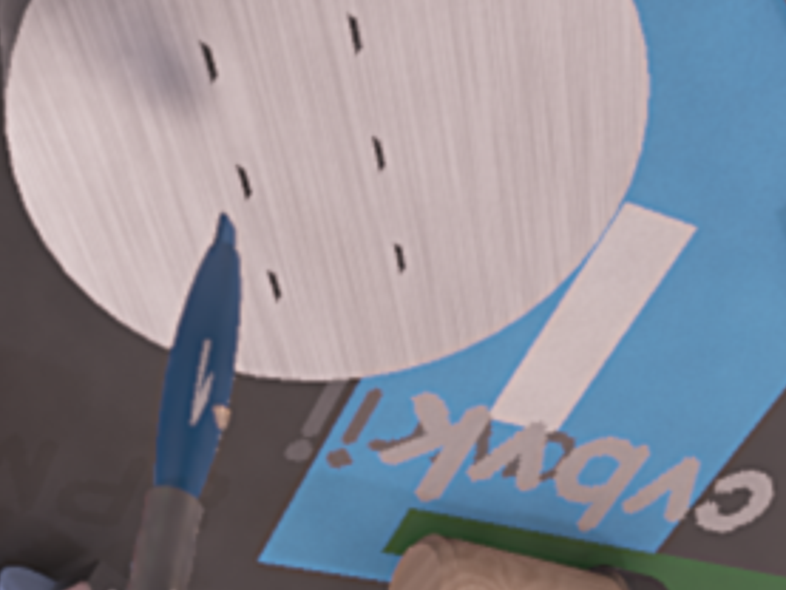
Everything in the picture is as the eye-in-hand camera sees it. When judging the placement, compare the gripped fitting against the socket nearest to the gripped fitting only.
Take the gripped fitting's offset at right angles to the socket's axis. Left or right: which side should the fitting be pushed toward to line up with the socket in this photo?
right
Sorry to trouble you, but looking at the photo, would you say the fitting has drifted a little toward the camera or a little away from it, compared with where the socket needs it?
toward
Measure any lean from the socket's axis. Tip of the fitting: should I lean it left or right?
Left.
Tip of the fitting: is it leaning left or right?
Right.
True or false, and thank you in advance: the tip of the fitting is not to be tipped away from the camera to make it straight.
False
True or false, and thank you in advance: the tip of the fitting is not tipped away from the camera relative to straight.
True
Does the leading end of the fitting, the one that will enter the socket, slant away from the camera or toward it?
toward
